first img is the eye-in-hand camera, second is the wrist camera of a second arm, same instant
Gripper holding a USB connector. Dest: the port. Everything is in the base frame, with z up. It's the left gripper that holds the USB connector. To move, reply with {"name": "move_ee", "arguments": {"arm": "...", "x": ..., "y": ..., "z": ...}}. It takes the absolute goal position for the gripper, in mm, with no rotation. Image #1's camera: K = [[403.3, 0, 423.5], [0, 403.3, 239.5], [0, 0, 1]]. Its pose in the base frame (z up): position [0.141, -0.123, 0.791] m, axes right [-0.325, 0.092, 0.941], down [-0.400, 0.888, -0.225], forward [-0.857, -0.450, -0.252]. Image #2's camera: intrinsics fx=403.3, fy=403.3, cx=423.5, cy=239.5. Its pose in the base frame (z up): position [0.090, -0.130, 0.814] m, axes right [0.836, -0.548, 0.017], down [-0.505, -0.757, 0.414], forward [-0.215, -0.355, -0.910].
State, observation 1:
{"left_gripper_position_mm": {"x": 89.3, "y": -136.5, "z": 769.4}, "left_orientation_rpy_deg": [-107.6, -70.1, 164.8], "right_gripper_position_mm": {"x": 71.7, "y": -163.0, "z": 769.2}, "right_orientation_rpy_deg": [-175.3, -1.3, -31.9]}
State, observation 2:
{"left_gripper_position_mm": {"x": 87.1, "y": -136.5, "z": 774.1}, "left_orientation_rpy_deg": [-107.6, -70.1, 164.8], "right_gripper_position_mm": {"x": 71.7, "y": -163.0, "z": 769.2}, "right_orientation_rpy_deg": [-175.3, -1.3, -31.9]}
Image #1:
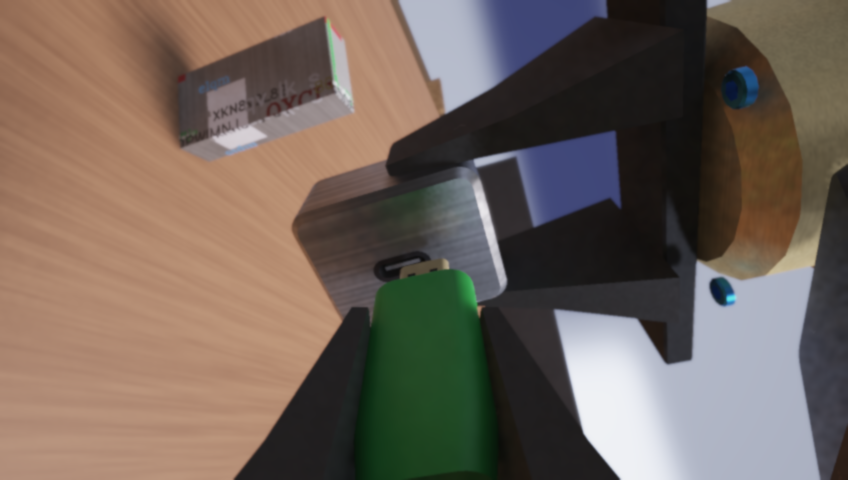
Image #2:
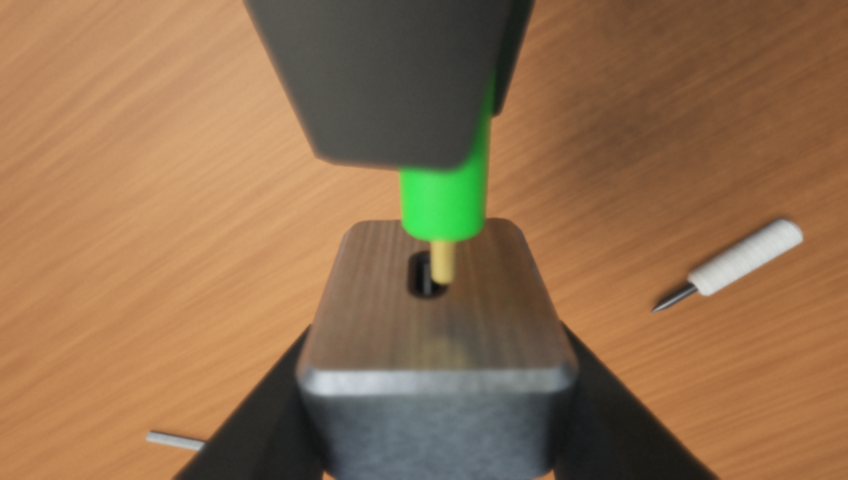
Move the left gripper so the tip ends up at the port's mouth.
{"name": "move_ee", "arguments": {"arm": "left", "x": 83.3, "y": -139.2, "z": 768.8}}
